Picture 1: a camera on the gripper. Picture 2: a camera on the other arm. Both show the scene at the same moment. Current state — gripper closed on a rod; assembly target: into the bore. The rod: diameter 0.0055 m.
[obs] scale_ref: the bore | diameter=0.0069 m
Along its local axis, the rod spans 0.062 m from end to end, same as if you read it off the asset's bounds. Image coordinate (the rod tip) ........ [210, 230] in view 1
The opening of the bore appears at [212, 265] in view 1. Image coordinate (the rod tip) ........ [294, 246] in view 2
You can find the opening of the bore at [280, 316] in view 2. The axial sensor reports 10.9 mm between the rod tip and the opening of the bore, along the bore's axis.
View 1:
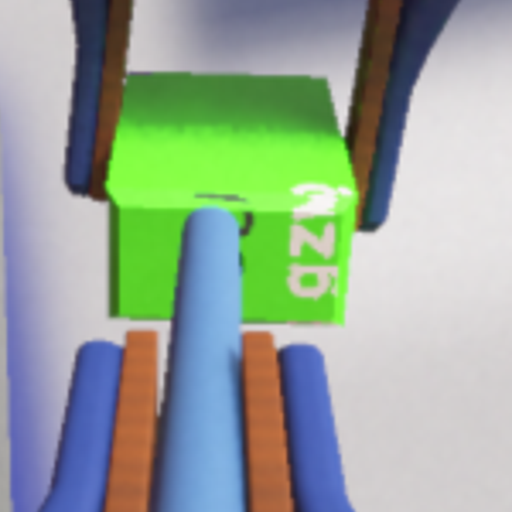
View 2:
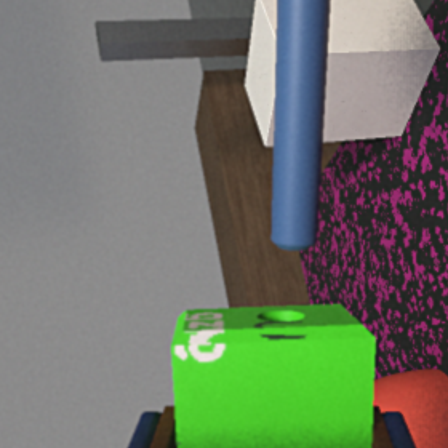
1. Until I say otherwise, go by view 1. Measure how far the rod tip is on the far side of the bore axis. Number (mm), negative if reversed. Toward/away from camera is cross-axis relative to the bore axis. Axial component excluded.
-9.8
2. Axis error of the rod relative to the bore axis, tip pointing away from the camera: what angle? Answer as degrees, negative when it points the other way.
8
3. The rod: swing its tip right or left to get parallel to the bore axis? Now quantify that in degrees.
1° left
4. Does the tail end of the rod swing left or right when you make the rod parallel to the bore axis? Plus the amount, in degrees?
1° right
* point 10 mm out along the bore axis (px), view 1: [213, 313]
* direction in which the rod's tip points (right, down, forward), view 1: [0.05, -0.30, 0.95]
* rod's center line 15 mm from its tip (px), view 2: [299, 113]
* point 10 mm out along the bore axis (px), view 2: [280, 245]
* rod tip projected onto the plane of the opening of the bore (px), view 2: [294, 333]
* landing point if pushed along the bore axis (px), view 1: [210, 183]
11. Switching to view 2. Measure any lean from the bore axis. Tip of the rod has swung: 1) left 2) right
1
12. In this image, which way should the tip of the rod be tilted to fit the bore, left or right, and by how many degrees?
Right, 2 degrees
